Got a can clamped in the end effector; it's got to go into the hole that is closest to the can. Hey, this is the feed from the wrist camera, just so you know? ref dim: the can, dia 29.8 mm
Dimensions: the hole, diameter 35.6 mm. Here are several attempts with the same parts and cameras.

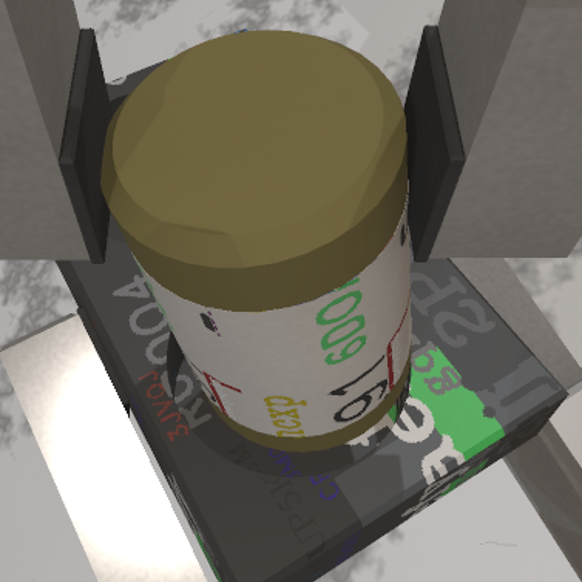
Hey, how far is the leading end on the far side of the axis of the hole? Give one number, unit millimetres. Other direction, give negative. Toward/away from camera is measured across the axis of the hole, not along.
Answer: -1.2
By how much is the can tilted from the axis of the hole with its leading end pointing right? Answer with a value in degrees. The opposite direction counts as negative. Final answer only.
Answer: +10
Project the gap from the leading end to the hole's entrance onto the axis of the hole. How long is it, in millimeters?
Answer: 3.6 mm

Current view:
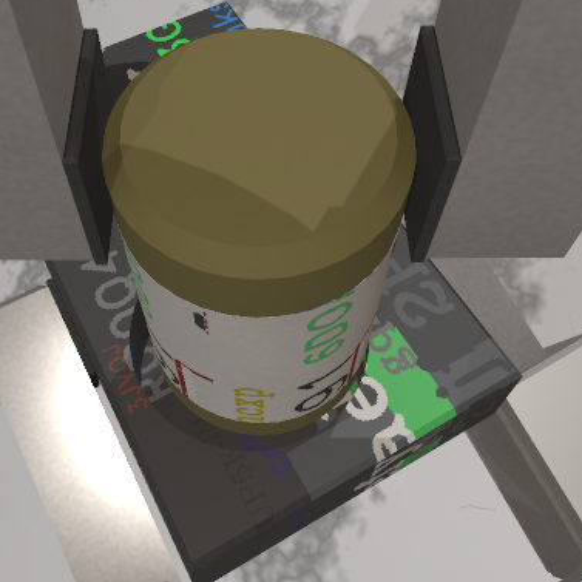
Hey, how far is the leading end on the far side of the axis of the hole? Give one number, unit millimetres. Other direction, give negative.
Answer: -2.2
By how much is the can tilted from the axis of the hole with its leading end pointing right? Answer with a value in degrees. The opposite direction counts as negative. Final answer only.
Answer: +1
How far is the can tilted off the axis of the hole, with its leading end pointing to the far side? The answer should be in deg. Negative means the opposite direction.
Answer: +1
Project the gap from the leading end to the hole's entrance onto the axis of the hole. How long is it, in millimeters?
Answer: 3.2 mm

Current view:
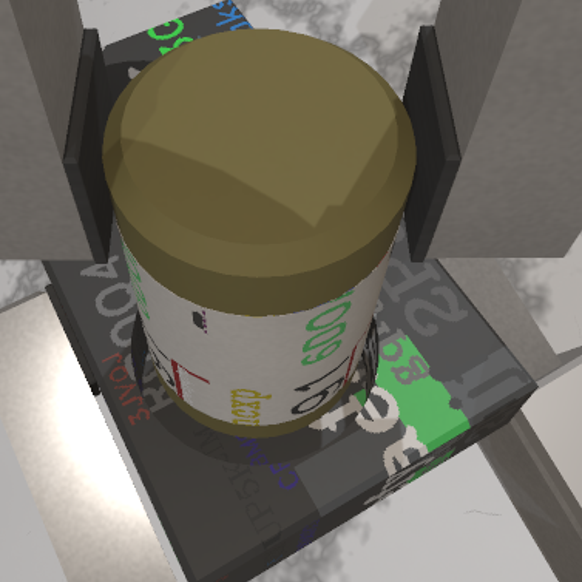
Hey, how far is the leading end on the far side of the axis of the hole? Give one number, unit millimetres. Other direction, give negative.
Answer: 0.0
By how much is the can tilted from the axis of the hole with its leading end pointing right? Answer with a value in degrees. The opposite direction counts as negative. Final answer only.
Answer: 0
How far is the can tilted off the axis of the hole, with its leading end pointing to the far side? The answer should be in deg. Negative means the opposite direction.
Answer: 0
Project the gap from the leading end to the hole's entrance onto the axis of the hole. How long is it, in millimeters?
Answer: 0.1 mm

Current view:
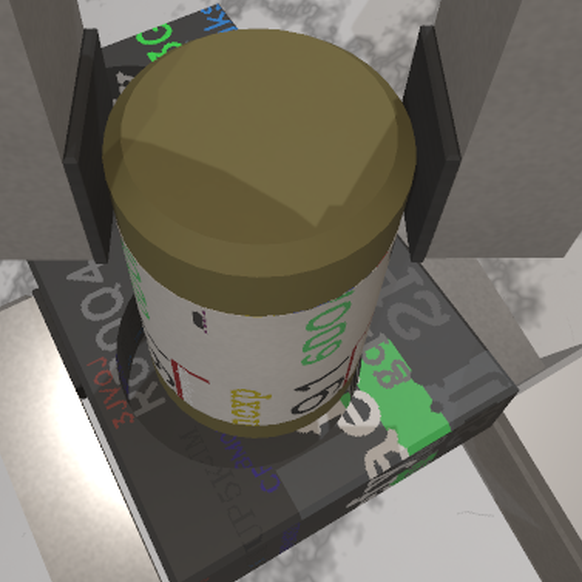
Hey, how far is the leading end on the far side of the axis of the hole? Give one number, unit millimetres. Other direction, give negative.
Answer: +0.1
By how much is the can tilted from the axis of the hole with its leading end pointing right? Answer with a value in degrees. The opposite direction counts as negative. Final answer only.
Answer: 0
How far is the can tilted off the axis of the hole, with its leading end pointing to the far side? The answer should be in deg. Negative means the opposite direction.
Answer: 0
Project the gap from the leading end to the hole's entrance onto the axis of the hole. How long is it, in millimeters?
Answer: 1.4 mm

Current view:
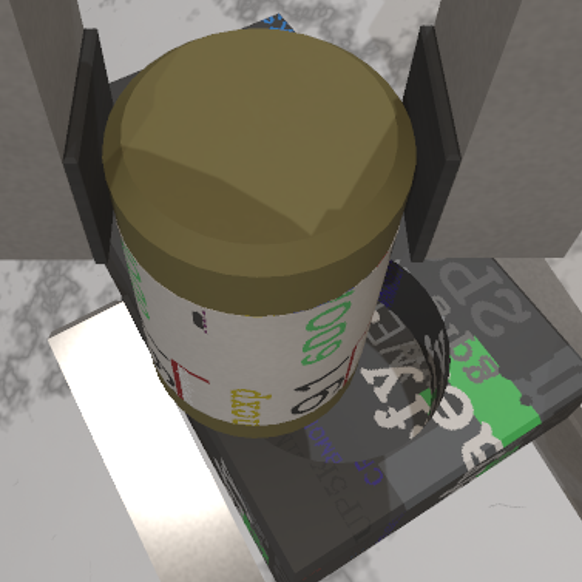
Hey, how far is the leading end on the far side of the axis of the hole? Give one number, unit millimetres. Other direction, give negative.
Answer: -3.5
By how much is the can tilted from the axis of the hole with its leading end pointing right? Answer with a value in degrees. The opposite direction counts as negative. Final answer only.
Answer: 0
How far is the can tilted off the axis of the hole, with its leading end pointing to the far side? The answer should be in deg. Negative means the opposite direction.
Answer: 0
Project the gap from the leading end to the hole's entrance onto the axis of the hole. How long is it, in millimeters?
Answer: 5.7 mm

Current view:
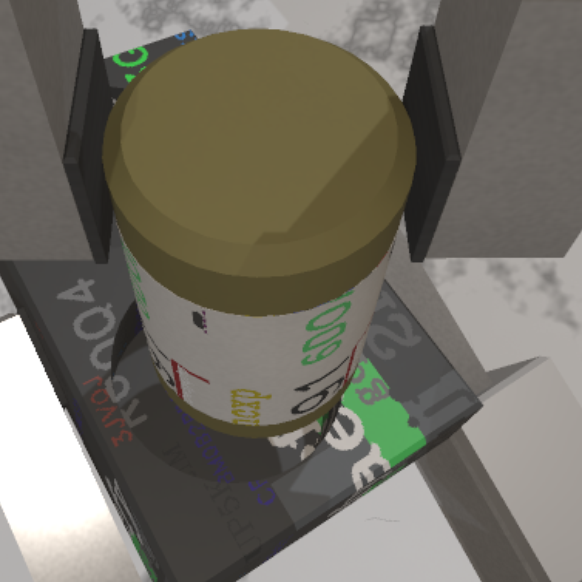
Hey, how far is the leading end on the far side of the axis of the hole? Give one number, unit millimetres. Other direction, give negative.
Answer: +1.0
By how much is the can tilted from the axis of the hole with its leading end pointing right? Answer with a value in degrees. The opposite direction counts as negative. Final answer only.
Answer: +7
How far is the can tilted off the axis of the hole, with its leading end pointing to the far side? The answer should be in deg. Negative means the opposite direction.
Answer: +3
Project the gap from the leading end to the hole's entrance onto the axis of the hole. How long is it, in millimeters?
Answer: 8.4 mm

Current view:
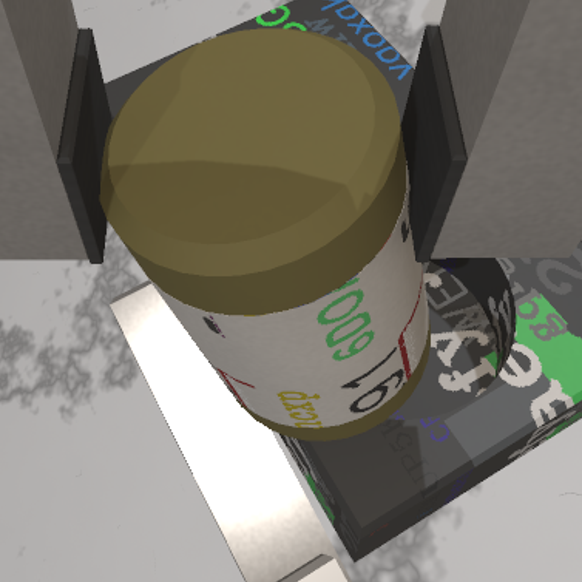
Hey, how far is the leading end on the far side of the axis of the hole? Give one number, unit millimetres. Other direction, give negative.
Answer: -8.9
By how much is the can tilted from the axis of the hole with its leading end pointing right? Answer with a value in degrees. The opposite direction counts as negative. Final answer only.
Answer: +10
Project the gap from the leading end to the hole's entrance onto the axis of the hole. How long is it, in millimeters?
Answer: 3.1 mm
